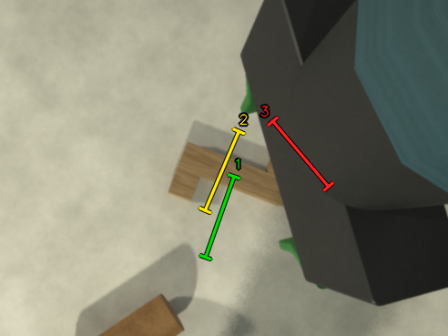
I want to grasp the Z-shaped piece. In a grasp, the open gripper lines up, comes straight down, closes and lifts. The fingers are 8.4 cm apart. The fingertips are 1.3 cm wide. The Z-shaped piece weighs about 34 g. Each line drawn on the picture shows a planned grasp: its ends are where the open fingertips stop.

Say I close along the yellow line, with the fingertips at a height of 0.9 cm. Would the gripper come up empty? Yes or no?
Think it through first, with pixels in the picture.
Open fingertips: (205, 210) and (238, 131)
Way in: clear.
The fingers overlap it by 0.6 cm from their tips.
Width at the pads: 2.3 cm
Once gripped, the pads press on it head-on.
Weight: about 34 g
Center of mass: (233, 174), 1.2 cm horizontally from the middle of where it's gripped
The pads can hold that.
Answer: No
